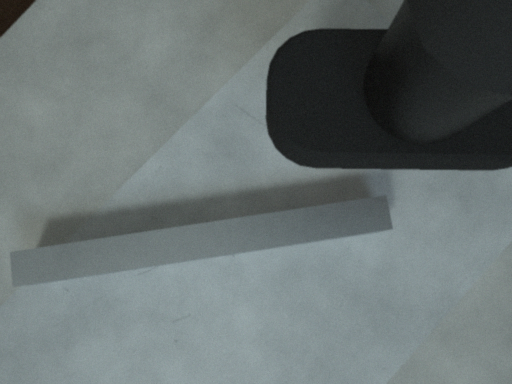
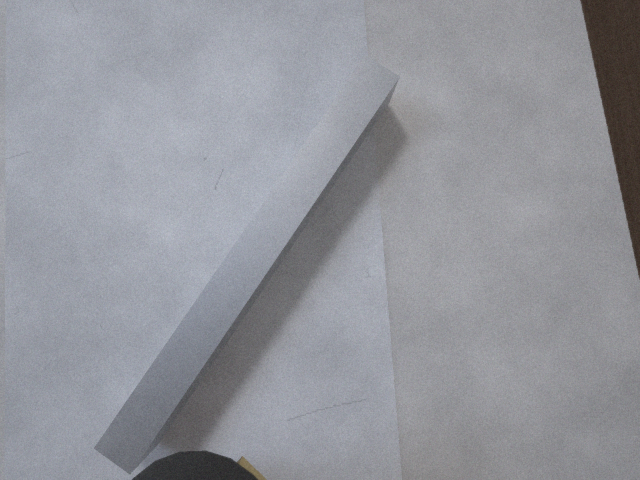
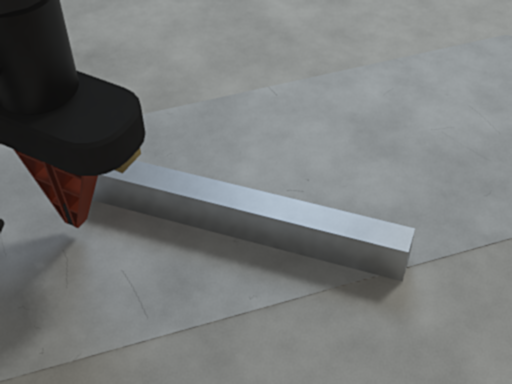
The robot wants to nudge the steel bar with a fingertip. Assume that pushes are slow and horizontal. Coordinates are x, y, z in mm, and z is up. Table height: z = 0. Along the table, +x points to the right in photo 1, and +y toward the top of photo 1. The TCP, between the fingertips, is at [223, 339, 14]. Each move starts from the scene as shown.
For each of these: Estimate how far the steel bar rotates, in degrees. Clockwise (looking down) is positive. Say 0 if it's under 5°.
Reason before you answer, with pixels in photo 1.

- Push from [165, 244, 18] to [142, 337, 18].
Center of mass: [204, 241]
Path: [274, 299] to [239, 154]
Looking along the push, its line passes 35 mm right of the center of mass.
Pushing on the right turns it counterclockwise.
Answer: -33

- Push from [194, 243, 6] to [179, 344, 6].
Center of mass: [204, 241]
Path: [318, 298] to [293, 149]
Looking along the push, its line passes 68 mm right of the center of mass.
Pushing on the right turns it counterclockwise.
Answer: -32

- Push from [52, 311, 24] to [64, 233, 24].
Center of mass: [204, 241]
Path: [99, 191] to [112, 317]
Looking along the push, its line passes 62 mm right of the center of mass.
Pushing on the right turns it counterclockwise.
Answer: -25

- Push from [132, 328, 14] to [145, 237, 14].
Center of mass: [204, 241]
Path: [224, 169] to [244, 308]
Looking along the push, its line passes 19 mm left of the center of mass.
Pushing on the left turns it clockwise.
Answer: 29

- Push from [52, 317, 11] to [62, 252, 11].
Center of mass: [204, 241]
Path: [106, 186] to [116, 285]
Looking along the push, its line passes 61 mm right of the center of mass.
Pushing on the right turns it counterclockwise.
Answer: -18
